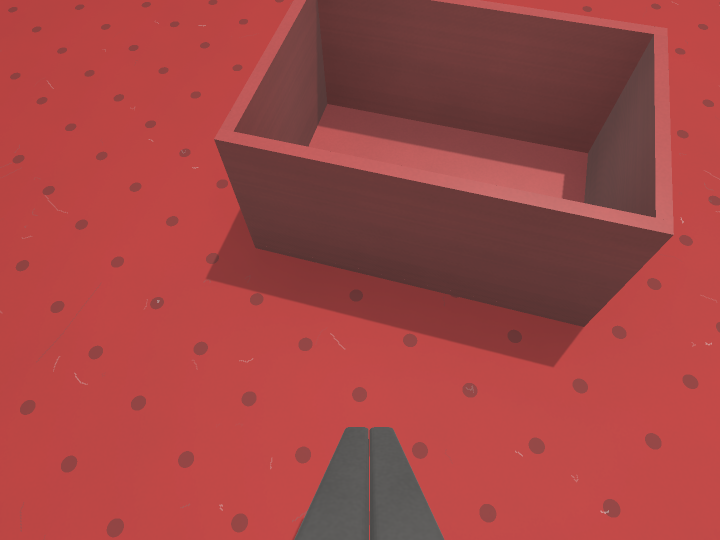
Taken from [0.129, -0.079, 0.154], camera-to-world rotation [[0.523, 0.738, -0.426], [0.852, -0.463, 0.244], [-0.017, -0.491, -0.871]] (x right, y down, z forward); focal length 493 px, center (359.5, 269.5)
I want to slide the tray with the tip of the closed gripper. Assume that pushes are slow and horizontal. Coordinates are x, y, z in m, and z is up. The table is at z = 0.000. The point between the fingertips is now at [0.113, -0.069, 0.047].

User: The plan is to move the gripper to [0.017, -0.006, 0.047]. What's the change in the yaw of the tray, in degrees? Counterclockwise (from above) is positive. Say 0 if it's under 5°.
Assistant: -33
